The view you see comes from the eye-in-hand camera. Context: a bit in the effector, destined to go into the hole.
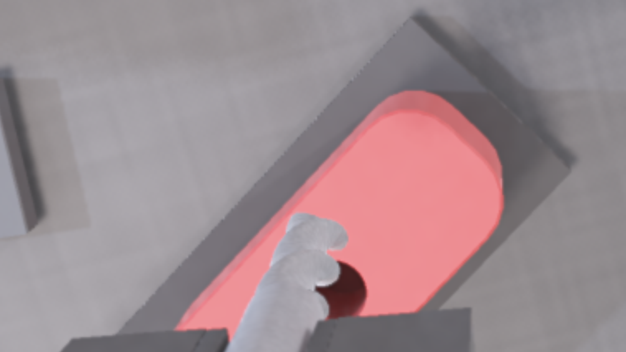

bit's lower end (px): [318, 231]
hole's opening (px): [332, 293]
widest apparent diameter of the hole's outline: 69 px
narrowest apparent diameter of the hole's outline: 66 px
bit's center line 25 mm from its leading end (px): [300, 278]
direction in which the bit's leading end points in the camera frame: [-0.08, -0.26, 0.96]

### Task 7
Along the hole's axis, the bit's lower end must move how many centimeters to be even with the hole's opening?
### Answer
Can't tell exactly when looking along the axis: probably 2.10 to 4.50 cm. A side view would help.
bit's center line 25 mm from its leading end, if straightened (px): [295, 282]
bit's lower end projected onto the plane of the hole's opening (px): [341, 180]

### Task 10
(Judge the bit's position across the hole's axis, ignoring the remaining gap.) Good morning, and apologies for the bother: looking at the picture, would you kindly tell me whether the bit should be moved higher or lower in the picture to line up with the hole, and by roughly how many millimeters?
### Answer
Lower, by 15.0 mm

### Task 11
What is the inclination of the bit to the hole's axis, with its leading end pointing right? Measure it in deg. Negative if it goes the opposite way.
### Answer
-1

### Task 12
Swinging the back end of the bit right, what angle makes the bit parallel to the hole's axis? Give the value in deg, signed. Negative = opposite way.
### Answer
-1

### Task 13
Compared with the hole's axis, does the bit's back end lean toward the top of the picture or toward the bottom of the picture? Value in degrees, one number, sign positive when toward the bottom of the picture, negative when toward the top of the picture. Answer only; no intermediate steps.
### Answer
-1
